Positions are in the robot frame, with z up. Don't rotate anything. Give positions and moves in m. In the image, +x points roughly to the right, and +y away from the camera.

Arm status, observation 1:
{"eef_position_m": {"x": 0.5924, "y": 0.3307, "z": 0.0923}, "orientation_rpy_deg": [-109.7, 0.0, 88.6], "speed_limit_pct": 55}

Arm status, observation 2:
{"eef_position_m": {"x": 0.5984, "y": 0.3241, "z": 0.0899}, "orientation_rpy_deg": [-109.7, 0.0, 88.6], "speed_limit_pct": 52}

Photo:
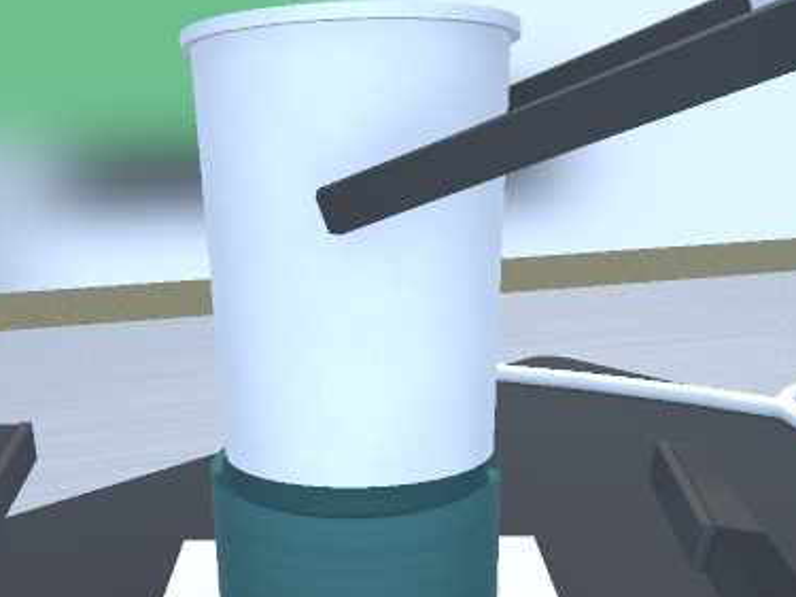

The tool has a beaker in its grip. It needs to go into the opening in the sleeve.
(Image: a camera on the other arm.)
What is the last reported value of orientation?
[-109.7, 0.0, 88.6]
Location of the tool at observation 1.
{"x": 0.5924, "y": 0.3307, "z": 0.0923}
